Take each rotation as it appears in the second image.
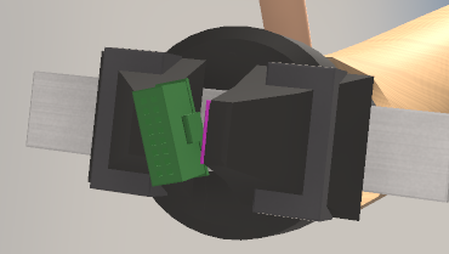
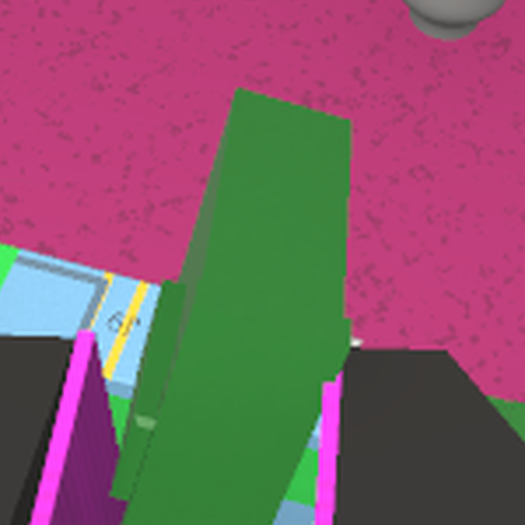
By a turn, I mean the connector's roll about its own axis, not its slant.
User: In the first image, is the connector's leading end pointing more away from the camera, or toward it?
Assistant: toward
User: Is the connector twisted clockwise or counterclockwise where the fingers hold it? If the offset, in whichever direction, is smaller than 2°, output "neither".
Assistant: clockwise
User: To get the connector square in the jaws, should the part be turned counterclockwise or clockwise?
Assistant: counterclockwise
